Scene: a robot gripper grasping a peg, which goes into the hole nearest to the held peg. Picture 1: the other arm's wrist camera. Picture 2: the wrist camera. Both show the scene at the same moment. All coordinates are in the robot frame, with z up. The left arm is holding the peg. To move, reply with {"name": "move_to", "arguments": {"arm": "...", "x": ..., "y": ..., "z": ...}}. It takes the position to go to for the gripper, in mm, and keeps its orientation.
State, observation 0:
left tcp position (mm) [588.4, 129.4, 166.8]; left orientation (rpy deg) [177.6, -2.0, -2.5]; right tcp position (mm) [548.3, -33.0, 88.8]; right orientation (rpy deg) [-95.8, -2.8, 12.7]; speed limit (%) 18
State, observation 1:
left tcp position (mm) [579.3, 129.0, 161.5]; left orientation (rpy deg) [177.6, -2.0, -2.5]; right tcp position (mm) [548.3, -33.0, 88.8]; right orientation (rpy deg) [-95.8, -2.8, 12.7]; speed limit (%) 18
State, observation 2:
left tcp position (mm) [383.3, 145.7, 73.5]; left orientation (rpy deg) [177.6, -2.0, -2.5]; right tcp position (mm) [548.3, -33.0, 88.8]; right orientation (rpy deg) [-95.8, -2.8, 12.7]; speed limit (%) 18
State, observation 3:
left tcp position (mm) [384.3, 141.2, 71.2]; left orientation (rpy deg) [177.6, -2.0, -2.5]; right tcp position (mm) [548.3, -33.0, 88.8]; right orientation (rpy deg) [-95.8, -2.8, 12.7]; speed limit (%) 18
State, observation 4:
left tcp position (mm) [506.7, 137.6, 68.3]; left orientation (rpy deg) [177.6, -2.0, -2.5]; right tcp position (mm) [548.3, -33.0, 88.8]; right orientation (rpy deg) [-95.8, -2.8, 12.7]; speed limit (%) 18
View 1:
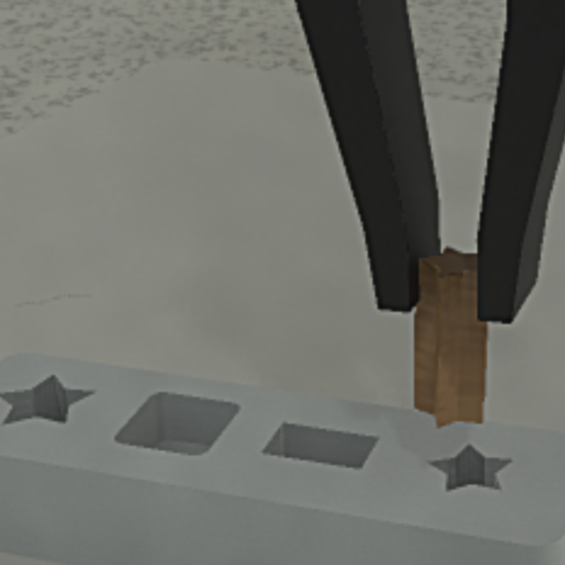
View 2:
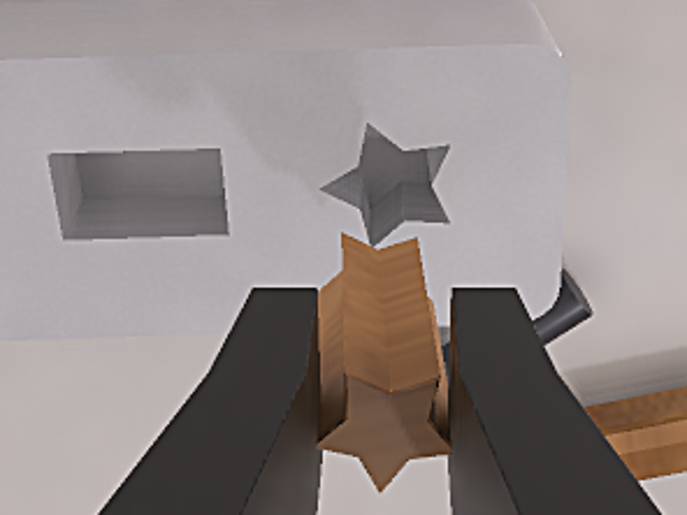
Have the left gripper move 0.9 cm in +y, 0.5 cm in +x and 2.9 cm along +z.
{"name": "move_to", "arguments": {"arm": "left", "x": 511.7, "y": 146.6, "z": 97.3}}
